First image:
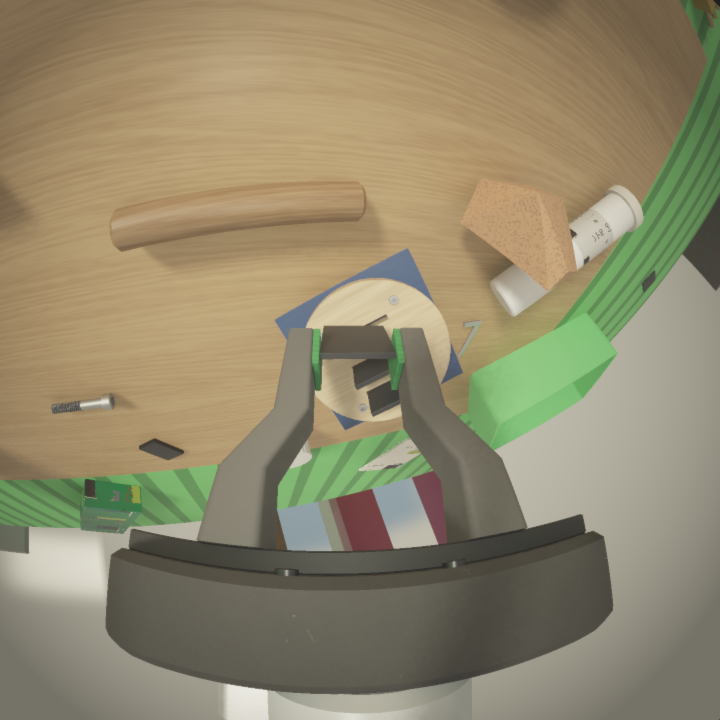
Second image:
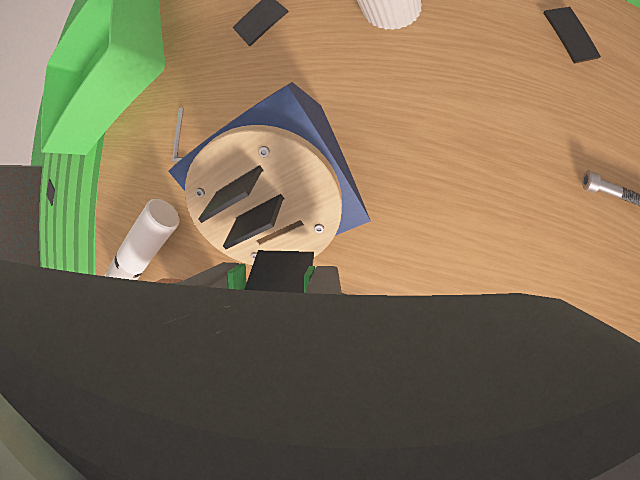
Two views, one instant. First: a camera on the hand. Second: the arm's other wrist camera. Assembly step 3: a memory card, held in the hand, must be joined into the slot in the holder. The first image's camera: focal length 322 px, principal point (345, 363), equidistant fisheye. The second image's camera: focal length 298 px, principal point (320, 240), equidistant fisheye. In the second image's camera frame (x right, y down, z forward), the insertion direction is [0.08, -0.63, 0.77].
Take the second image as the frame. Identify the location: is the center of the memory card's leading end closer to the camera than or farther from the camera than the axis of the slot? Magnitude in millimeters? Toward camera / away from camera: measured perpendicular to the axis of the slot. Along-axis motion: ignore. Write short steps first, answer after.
The second image: leading end at (285, 252), slot at (278, 233)
The first image: leading end at (353, 327), slot at (362, 330)
Let g be the gap along the axis, d the offset away from the second image's camera, and s the offset to the right in the second image
s ≈ 5.2 mm
In the second image it looks 6.9 mm out along the axis: 0.64 g + 0.77 d - 0.02 s = 6.9
In the first image it looks -1.8 mm out along the axis: 0.29 g - 0.8 d - 0.53 s = -1.8
Solving: g = 8.6 mm, d = 1.9 mm
Answer: 1.9 mm farther
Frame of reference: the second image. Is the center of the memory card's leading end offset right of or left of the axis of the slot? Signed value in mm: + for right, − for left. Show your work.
Leading end at (285, 252), slot at (278, 233)
Gap along the axis ≈ 8.6 mm
Pushed straight in, it lands at (289, 239)
Its miss has a component of 11.7 px right
Scale that way ≈ 2.27 px/mm
Offset = 11.7 / 2.27 = 5.2 mm
Answer: 5.2
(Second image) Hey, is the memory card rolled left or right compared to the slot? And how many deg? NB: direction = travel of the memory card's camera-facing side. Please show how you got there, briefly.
Across its leading end, its midline runs from (258, 251) to (314, 253)
Matched to the slot, that would run from (263, 261) to (309, 242)
So it's rolled about 28° right
Answer: 28° right
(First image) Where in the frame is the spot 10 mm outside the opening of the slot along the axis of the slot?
(364, 337)
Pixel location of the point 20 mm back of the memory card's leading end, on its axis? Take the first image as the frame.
(356, 343)
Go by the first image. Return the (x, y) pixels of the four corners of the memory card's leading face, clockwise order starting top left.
(323, 325), (383, 325), (382, 330), (323, 330)
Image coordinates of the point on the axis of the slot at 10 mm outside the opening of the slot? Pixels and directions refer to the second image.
(274, 248)
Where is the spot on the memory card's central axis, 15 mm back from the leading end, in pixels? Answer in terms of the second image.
(279, 278)
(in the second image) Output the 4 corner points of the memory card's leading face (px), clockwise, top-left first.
(258, 249), (314, 251), (314, 255), (258, 253)
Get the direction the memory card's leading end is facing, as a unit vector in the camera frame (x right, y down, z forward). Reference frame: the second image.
[0.08, -0.63, 0.77]
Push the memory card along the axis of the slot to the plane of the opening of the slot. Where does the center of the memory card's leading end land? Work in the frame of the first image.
(352, 322)
